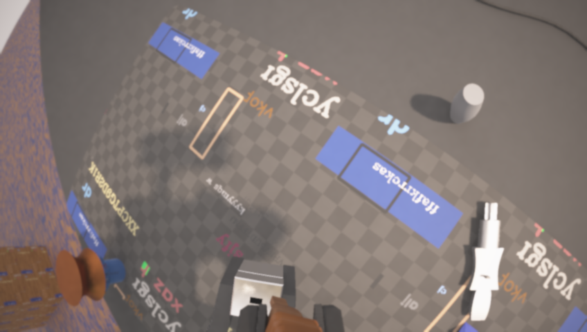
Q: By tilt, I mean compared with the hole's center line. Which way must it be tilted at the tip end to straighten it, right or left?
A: right
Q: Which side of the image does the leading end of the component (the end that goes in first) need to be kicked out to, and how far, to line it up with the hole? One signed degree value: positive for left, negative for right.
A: -8°
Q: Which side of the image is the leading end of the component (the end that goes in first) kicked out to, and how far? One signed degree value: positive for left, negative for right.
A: 8°
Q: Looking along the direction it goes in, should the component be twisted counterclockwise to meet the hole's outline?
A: Yes.
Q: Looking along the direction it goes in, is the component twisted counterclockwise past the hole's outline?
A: No.
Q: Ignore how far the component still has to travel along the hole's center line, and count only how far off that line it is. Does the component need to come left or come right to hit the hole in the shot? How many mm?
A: Left, 6 mm
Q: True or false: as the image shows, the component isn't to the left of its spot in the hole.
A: True
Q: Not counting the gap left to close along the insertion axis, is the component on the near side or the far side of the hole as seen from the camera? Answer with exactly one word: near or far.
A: near
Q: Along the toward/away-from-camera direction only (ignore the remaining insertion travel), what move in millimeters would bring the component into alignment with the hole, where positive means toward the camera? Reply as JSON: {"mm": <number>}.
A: {"mm": -7}
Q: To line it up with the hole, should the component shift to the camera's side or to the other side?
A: the other side
